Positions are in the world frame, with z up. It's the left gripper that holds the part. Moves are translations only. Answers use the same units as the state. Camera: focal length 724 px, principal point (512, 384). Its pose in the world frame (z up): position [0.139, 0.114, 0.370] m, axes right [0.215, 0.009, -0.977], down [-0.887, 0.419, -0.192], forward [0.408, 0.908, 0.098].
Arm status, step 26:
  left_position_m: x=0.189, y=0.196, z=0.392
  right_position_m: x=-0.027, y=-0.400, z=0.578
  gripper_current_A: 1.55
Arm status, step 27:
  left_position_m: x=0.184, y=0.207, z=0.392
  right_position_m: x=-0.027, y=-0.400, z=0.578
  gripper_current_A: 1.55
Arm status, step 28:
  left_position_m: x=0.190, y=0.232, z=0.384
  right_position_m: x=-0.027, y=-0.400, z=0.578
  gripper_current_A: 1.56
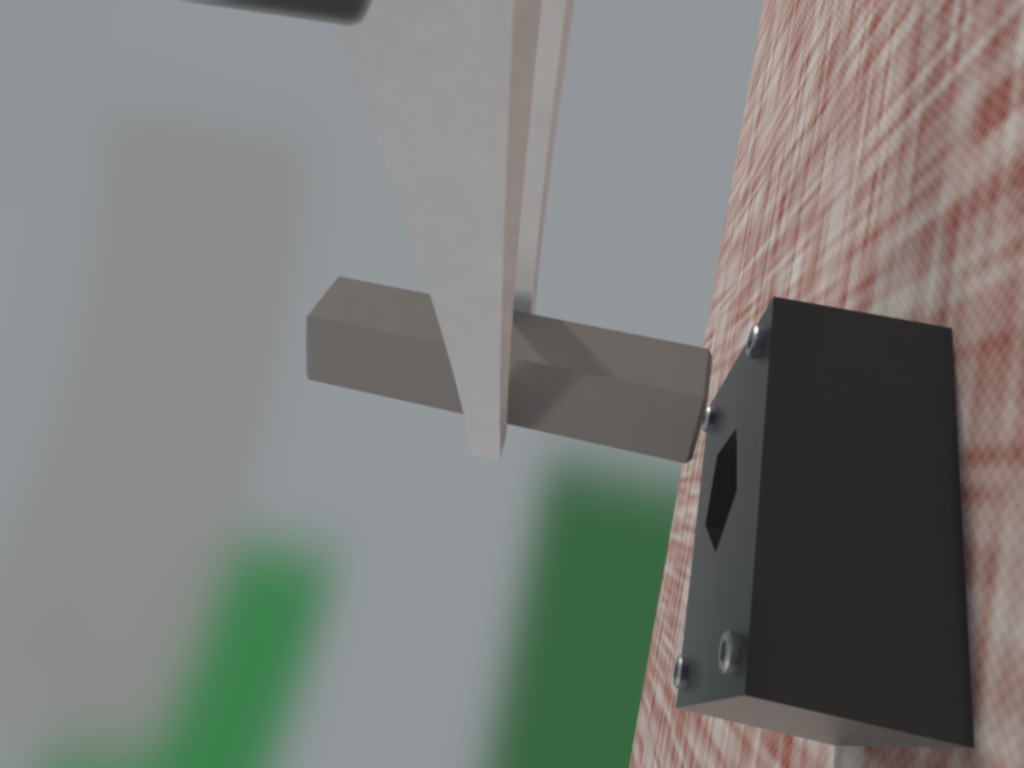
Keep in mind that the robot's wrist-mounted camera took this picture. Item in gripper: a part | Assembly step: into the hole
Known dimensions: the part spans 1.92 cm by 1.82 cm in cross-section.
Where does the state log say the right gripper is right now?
x=-0.027, y=-0.400, z=0.578

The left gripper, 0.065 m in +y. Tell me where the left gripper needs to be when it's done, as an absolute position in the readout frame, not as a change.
x=0.190, y=0.297, z=0.384
